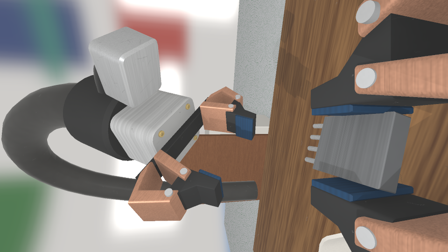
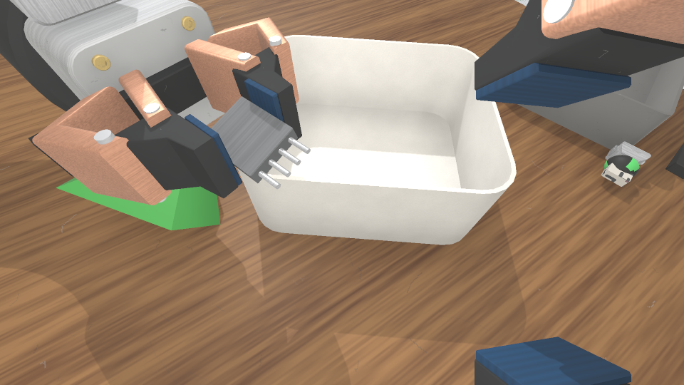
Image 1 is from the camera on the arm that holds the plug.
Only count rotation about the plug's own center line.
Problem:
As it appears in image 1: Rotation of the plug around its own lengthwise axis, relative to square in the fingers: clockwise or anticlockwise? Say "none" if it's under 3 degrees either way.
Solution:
Clockwise
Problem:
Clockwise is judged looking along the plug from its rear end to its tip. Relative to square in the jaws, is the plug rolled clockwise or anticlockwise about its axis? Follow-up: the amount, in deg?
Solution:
16 degrees clockwise
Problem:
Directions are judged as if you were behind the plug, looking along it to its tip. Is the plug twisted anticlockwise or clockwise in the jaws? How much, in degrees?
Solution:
16 degrees clockwise
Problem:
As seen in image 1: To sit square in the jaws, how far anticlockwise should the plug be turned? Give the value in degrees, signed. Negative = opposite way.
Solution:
16
